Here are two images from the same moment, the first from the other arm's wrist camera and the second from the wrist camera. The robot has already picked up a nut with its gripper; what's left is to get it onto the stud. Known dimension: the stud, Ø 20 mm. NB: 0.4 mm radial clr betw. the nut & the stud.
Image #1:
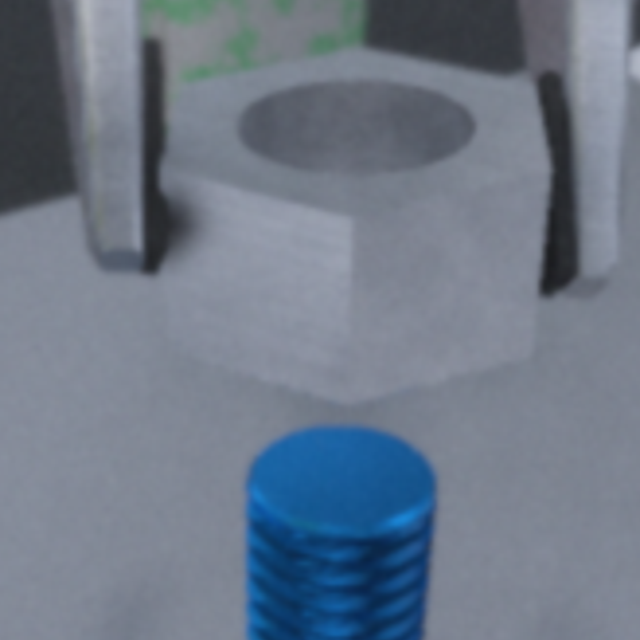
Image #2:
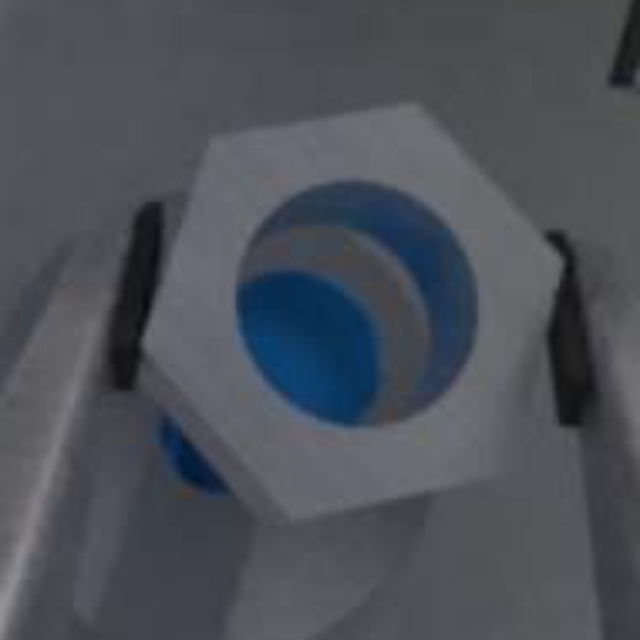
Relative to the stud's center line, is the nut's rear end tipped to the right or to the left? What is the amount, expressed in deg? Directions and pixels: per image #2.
Right, 1°

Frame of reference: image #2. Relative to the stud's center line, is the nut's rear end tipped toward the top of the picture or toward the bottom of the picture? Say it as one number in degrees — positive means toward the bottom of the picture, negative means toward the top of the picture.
1
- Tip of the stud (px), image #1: (342, 473)
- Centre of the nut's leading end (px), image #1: (350, 304)
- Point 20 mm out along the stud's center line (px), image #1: (351, 290)
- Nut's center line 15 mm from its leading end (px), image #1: (354, 147)
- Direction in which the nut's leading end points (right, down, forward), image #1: [0.03, 0.75, 0.66]
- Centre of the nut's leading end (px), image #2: (322, 331)
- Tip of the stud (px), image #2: (293, 358)
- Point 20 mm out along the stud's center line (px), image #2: (324, 327)
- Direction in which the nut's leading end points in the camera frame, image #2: [-0.12, 0.32, 0.94]
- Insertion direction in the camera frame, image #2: [-0.11, 0.33, 0.94]
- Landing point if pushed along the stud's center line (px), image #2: (294, 359)
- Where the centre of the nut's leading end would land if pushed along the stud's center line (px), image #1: (342, 473)
